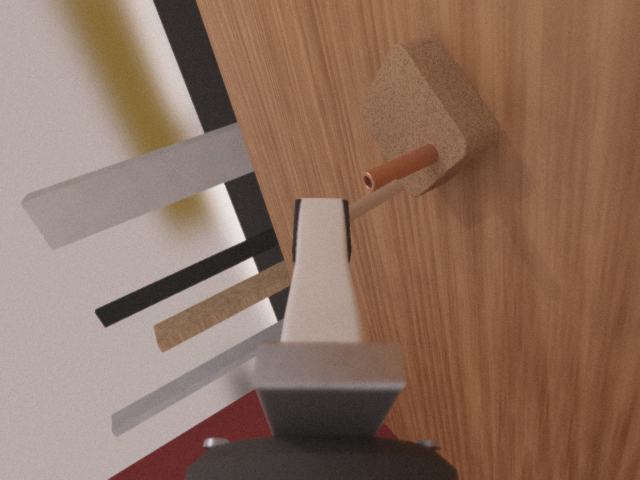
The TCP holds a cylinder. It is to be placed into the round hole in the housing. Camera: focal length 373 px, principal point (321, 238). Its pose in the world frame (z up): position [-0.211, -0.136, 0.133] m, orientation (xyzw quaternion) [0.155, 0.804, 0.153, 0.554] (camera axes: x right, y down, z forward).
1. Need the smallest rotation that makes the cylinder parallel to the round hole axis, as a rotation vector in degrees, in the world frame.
[3, 4, 0]
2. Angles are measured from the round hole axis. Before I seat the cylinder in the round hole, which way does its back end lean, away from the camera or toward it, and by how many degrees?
Toward the camera, by 4 degrees.
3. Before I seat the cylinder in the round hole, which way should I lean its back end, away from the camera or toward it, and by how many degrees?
Away from the camera, by 4 degrees.
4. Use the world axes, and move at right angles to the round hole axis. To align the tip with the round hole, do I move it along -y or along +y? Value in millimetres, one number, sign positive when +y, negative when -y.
-7
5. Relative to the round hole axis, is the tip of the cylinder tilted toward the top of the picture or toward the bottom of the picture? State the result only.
up
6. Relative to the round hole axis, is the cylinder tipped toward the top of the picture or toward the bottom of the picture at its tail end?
down
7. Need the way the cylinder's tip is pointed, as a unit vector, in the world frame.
[0.07, -0.06, -1.00]
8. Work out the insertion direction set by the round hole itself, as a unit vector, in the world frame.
[0.00, 0.00, -1.00]
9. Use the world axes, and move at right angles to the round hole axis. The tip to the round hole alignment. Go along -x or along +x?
+x
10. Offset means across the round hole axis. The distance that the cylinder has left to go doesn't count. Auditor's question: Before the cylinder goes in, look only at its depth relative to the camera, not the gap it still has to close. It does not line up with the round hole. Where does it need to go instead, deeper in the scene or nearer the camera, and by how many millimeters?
Deeper in the scene, 30 mm
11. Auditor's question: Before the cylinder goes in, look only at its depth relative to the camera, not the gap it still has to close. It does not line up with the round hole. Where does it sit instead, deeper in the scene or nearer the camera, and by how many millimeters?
Nearer the camera, 30 mm
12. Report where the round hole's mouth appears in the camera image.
(367, 182)
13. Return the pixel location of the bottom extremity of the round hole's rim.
(370, 188)
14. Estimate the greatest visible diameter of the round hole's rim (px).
12 px
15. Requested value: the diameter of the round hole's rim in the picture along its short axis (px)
6 px
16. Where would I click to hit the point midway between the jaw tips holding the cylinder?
(321, 220)
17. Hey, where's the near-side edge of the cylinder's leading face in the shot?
(402, 184)
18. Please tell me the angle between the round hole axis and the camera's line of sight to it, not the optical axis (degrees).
60°
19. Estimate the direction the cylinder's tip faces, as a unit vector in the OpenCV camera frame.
[0.79, -0.47, 0.40]
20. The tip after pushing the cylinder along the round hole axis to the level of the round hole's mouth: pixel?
(408, 181)
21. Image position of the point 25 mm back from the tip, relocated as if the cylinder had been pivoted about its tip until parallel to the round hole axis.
(348, 209)
